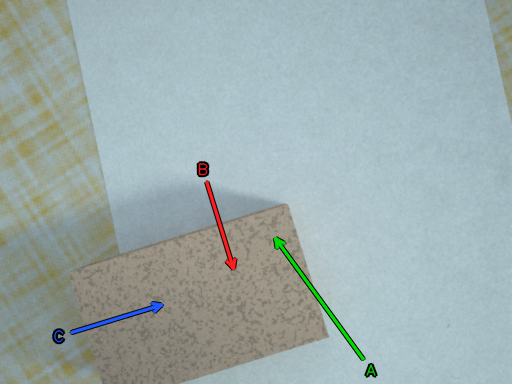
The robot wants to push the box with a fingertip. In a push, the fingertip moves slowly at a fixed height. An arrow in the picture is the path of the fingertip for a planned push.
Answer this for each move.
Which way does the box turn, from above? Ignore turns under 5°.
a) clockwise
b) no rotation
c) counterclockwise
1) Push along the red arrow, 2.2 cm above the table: a
